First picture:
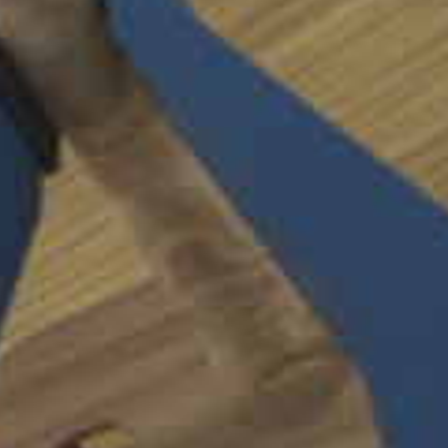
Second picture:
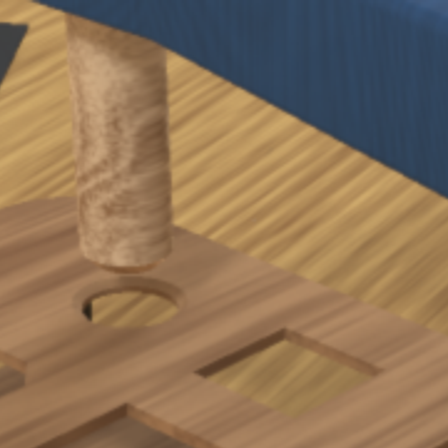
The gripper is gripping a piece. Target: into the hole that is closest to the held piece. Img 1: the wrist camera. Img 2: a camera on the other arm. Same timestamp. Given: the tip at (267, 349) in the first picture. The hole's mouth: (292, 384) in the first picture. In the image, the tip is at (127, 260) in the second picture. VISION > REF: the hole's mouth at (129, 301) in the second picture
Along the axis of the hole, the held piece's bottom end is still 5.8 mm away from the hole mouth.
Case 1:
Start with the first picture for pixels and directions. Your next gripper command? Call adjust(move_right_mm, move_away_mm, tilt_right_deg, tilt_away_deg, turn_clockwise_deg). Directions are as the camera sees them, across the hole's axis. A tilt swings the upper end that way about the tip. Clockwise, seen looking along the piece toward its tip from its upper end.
adjust(0.3, 0.1, 0, 0, 0)
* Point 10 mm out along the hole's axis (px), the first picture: (251, 320)
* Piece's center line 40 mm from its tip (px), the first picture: (91, 75)
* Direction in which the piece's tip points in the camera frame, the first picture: [0.51, 0.81, 0.31]
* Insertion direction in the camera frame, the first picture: [0.50, 0.81, 0.31]
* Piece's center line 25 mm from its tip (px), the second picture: (118, 70)
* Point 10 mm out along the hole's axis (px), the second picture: (126, 229)
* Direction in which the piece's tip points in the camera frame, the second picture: [-0.03, 0.80, 0.60]
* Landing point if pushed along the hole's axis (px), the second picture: (129, 302)
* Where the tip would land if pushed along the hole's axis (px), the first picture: (290, 386)
